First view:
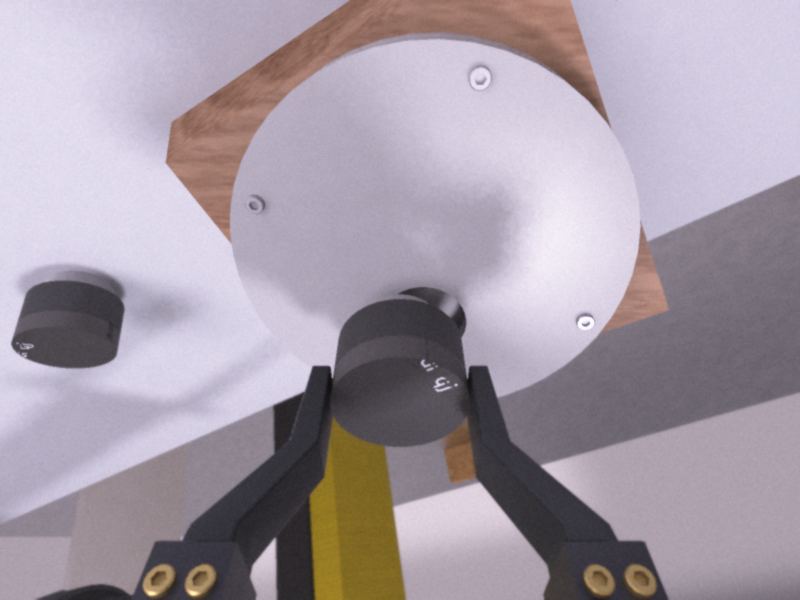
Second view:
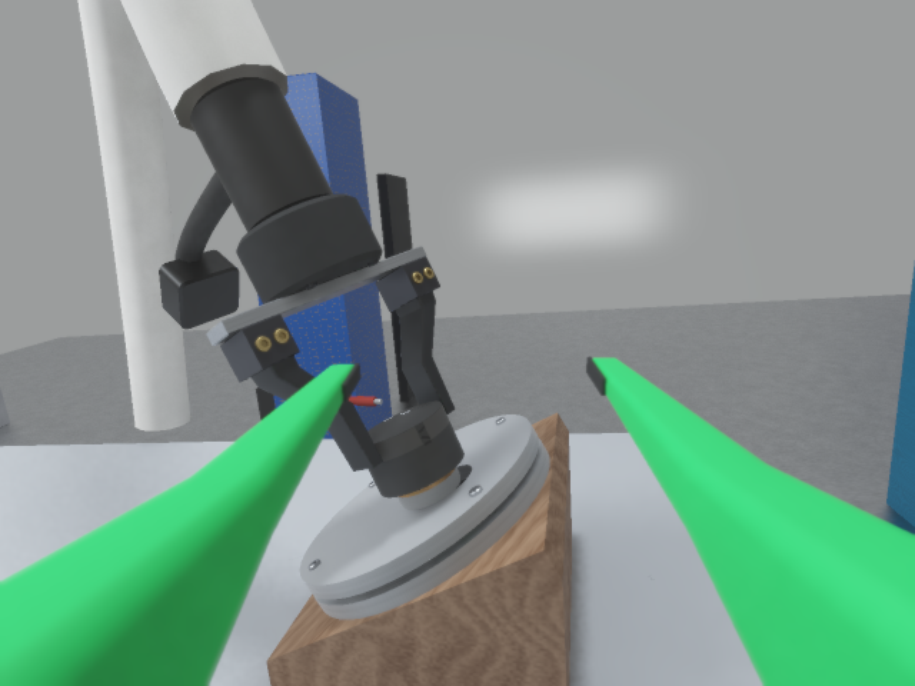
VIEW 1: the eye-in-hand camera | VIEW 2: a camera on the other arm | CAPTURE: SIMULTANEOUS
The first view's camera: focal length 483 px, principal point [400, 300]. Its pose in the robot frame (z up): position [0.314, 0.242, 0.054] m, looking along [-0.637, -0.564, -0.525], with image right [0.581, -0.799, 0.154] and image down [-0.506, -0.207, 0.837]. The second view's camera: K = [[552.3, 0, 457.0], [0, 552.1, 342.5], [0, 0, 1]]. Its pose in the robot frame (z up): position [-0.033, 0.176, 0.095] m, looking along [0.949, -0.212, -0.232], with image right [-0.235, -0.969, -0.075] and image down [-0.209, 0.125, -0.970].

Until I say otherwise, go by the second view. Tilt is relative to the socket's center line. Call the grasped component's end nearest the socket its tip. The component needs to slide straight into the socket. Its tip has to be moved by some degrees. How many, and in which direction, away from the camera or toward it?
1.9 degrees, toward the camera.

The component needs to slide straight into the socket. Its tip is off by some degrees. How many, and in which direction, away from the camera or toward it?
1.9 degrees, away from the camera.

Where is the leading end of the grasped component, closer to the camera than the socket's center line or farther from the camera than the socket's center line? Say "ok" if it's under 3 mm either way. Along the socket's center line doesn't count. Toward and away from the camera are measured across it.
closer

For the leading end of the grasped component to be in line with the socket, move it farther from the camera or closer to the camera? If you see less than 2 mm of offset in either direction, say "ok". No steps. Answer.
farther

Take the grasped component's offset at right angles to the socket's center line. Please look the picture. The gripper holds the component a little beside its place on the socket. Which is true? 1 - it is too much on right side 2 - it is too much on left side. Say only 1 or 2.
2
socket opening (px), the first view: [423, 322]
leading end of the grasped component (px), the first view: [399, 325]
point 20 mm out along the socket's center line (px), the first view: [421, 359]
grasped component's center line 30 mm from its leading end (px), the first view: [399, 390]
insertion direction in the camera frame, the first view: [0.08, -0.56, 0.83]
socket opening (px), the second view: [444, 484]
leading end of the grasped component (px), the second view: [431, 492]
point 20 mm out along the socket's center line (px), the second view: [422, 449]
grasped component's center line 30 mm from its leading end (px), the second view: [404, 434]
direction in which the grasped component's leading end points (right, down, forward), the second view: [0.41, 0.91, 0.12]
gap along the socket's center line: 1.9 mm
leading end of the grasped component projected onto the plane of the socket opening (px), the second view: [433, 495]
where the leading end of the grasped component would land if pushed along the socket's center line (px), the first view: [400, 322]
